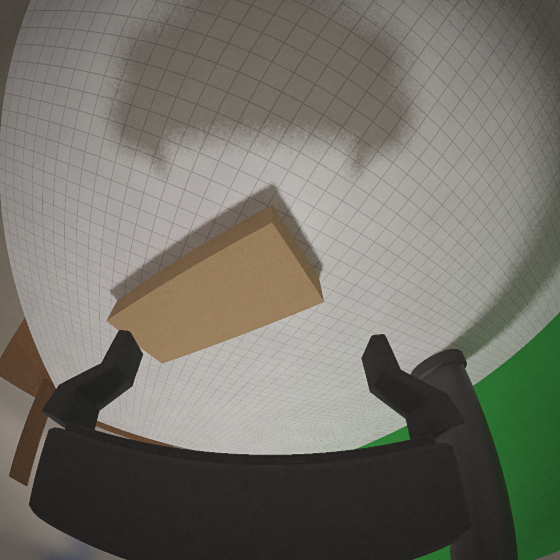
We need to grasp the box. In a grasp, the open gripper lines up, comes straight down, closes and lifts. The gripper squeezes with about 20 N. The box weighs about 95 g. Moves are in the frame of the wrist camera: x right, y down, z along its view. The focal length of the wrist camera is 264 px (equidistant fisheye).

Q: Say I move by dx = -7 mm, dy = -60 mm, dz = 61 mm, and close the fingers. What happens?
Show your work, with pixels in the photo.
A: Open fingertips: [172, 238] and [328, 238]
Their height above the table: 14 mm
Way in: clear.
The fingers overlap it by 13 mm from their tips.
They meet a corner or a slope.
That's too steep for friction to hold.
Answer: It slips out as the fingers close.
